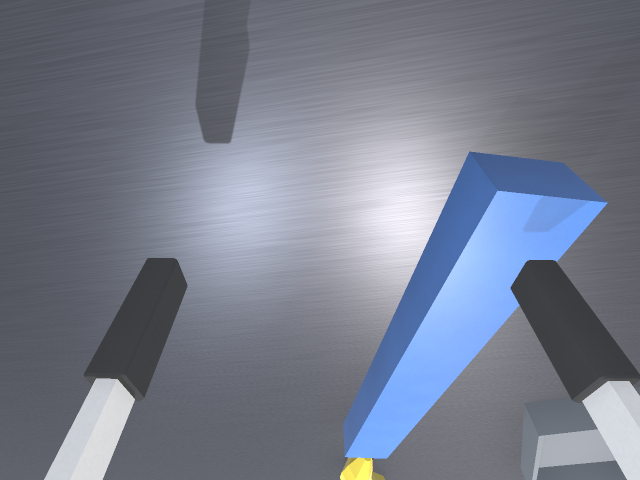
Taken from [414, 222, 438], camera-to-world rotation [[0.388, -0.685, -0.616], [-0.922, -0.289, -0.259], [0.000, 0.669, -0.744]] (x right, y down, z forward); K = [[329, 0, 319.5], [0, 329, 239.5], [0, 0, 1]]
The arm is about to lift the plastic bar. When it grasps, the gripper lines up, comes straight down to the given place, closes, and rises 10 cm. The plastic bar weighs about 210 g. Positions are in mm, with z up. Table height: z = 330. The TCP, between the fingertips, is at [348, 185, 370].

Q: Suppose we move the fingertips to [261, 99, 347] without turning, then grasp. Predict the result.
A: It's held firmly, and lifts cleanly.

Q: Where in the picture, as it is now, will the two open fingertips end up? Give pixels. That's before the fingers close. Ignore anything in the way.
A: [325, 375] and [499, 375]

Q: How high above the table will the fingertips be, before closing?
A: 17 mm

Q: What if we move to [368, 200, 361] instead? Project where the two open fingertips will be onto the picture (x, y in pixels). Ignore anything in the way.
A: [145, 190] and [514, 193]

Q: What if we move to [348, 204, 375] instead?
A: [105, 268] and [472, 270]
